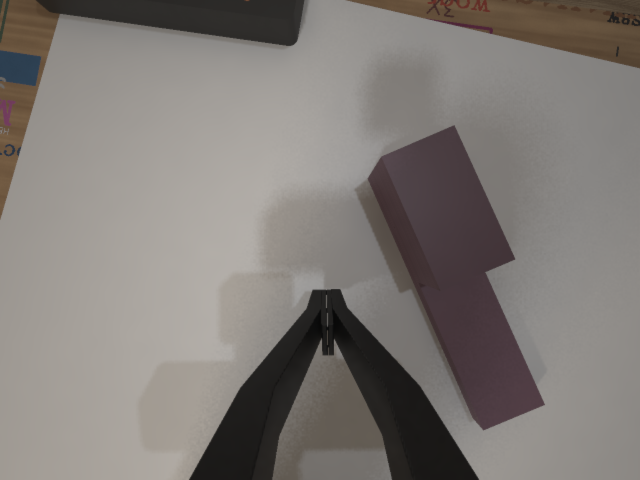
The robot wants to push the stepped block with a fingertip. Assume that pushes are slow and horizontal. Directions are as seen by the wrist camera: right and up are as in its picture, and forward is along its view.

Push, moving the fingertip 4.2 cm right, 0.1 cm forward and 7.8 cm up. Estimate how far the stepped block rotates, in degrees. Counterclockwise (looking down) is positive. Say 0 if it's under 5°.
-15
